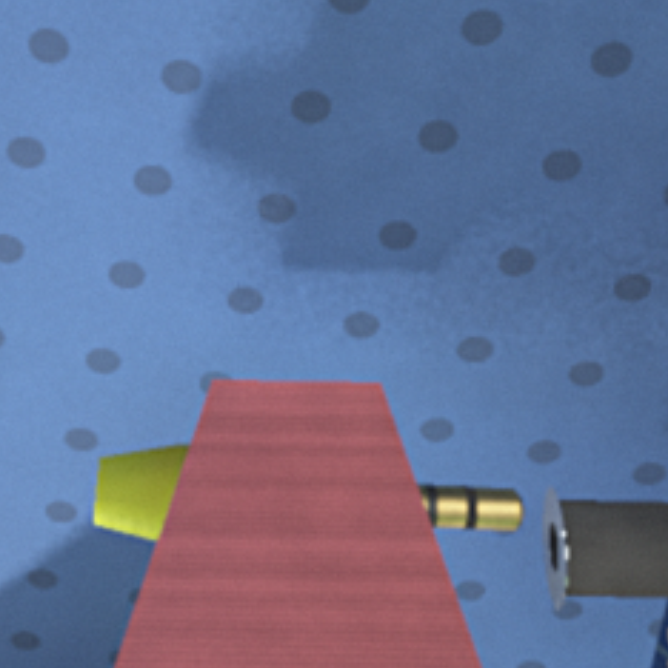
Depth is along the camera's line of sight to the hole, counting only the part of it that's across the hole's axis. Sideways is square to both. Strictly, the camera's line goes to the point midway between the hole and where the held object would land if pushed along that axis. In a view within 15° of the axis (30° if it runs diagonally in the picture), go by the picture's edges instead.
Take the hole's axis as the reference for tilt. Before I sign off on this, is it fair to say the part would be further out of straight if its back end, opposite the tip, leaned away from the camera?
No

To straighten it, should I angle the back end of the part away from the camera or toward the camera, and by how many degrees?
Away from the camera, 7 degrees

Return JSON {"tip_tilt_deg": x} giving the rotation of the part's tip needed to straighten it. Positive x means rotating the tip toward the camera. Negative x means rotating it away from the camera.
{"tip_tilt_deg": 7}

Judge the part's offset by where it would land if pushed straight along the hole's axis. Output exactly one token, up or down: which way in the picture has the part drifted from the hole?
up

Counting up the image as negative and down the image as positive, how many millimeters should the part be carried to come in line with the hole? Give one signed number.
+2.9 mm
